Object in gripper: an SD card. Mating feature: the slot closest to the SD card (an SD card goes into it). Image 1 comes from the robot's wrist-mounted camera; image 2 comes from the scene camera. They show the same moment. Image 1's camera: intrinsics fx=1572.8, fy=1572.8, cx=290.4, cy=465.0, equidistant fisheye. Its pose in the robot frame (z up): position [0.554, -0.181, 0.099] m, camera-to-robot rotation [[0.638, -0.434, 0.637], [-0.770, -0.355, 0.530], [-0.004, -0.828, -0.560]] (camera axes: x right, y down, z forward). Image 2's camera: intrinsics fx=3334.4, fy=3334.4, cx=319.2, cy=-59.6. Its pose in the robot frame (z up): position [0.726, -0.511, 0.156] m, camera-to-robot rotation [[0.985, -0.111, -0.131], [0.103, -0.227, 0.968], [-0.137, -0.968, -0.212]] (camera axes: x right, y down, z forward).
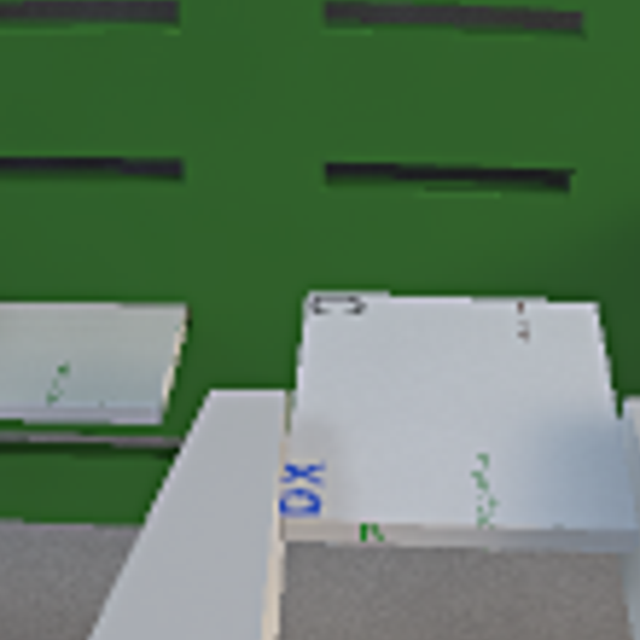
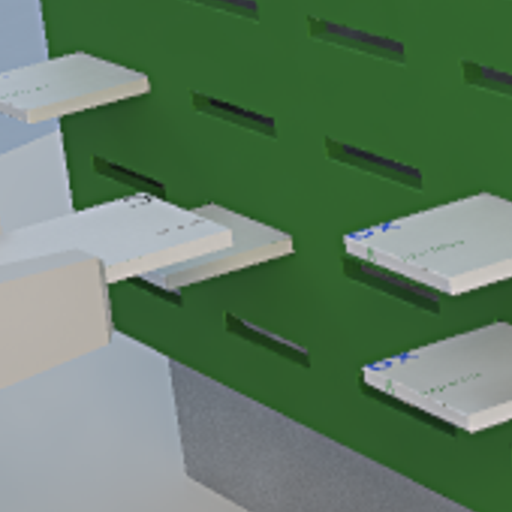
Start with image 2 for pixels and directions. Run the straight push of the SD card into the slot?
Yes. It's lined up and straight, so slide it straight in.
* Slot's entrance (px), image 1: [446, 179]
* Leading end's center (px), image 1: [451, 307]
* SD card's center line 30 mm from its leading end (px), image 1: [458, 519]
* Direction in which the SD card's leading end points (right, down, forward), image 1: [0.07, -0.56, 0.83]
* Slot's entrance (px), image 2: [371, 164]
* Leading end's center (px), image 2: [188, 218]
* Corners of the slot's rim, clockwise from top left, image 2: [323, 137], [419, 171], [422, 192], [325, 157]
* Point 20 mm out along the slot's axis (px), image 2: [235, 204]
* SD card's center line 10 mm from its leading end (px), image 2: [117, 239]
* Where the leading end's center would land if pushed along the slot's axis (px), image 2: [371, 163]
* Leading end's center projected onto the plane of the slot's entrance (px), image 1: [446, 179]
